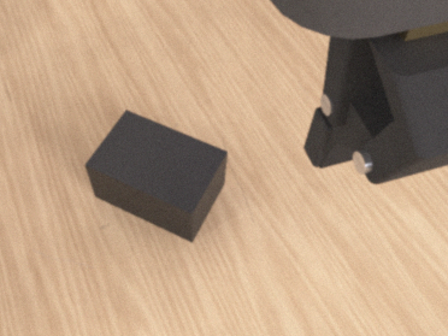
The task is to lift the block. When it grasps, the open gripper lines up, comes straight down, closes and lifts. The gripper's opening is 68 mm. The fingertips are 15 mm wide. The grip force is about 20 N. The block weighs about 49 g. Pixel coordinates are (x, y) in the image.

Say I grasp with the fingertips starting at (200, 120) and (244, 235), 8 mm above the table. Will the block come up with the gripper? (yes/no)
no
